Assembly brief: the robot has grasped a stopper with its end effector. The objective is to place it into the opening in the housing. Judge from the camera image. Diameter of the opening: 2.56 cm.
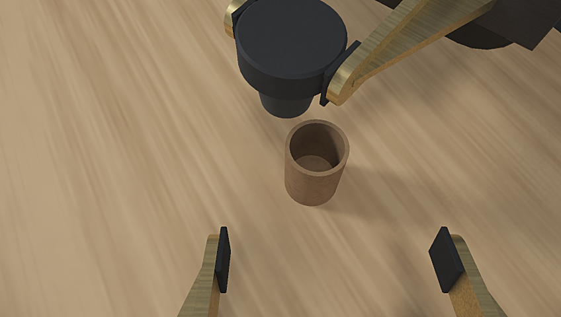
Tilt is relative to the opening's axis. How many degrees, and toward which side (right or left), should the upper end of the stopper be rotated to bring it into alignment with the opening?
2° to the left
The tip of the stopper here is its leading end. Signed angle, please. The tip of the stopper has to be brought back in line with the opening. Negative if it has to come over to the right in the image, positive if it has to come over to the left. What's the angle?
-2°
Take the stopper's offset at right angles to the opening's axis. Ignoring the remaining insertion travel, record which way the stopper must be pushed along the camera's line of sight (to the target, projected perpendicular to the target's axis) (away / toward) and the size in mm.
Toward, 5.4 mm
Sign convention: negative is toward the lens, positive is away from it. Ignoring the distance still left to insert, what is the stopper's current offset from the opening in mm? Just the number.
5.4
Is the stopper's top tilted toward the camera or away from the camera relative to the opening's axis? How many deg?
Toward, 1°
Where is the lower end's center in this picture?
(286, 96)
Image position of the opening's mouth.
(317, 146)
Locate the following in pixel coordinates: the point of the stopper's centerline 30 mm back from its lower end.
(290, 43)
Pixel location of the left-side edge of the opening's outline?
(289, 143)
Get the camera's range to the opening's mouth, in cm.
16.6 cm
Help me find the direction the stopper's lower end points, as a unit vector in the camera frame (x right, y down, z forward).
[-0.03, 0.43, 0.90]
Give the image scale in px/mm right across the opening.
2.2
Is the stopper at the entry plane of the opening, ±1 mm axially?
No
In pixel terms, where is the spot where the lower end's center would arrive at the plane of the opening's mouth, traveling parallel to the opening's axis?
(285, 133)
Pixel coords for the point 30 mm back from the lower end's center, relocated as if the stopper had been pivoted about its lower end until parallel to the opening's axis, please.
(287, 41)
